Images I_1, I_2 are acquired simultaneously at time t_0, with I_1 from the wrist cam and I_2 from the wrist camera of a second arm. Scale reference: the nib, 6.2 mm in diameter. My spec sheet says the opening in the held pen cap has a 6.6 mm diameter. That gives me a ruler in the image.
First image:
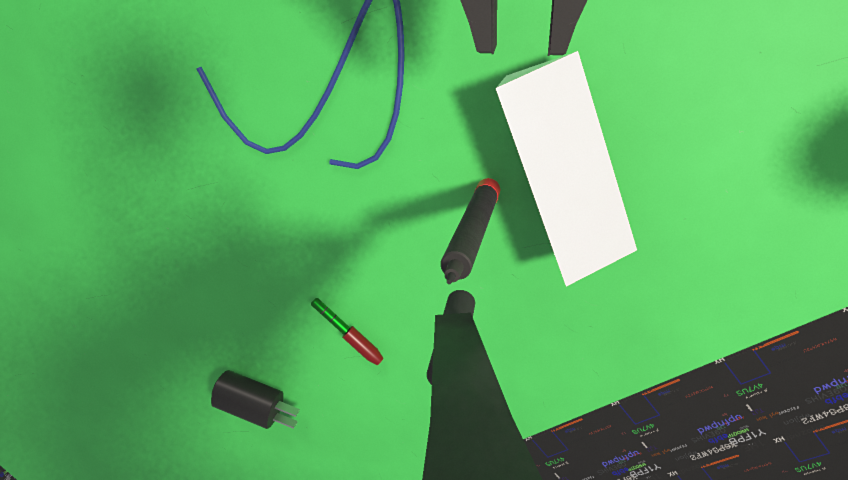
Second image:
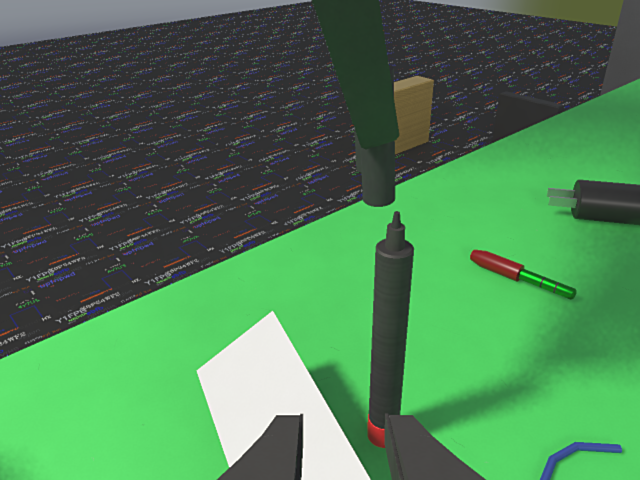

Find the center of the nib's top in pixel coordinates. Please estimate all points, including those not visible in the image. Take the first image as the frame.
x=448, y=282

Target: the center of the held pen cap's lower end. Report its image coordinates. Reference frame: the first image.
x=461, y=301

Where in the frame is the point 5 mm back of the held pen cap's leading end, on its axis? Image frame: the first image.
x=459, y=309

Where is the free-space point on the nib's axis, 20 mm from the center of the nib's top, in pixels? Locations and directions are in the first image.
x=436, y=312

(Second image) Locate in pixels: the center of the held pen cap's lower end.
x=379, y=199

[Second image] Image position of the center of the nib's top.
x=397, y=212

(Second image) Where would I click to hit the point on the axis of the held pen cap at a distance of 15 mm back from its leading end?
x=377, y=155

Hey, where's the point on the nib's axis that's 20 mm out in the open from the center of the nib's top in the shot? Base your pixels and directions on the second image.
x=400, y=150

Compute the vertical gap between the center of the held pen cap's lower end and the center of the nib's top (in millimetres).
1 mm

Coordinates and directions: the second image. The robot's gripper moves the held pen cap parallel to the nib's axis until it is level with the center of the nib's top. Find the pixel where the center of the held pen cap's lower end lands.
x=378, y=202

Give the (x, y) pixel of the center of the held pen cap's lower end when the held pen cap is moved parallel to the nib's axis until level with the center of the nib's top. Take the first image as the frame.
x=461, y=300

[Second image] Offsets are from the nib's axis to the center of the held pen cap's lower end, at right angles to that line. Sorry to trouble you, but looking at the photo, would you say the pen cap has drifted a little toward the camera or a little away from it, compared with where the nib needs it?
away

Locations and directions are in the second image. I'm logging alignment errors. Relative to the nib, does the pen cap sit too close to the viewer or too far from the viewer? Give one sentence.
It sits too far from the viewer.

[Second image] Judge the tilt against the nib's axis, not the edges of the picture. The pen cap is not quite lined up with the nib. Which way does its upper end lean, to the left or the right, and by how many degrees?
To the left, 4°

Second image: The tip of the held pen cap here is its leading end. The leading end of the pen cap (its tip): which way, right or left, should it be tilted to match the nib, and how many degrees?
Left, 4°

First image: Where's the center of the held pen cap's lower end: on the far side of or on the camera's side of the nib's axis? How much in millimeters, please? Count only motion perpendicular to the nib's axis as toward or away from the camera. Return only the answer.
Far side, 5 mm

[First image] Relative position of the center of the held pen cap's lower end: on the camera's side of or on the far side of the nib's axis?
Far side
